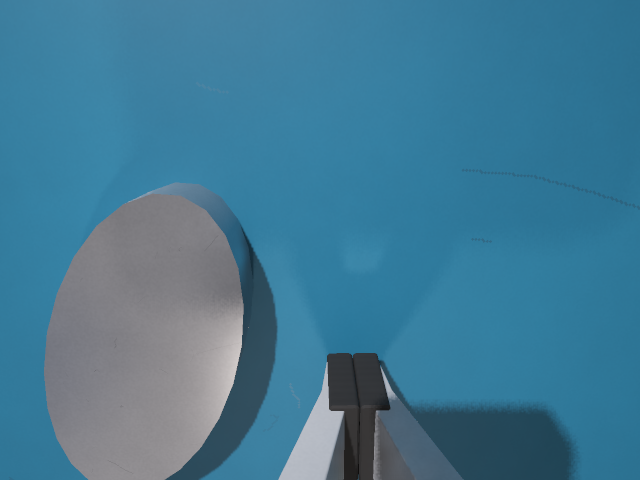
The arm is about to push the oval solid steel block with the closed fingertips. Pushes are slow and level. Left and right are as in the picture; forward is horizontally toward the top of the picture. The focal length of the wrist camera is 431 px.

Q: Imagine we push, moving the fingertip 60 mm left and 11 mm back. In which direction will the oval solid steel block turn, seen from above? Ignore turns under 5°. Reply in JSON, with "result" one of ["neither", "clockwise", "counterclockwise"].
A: {"result": "clockwise"}
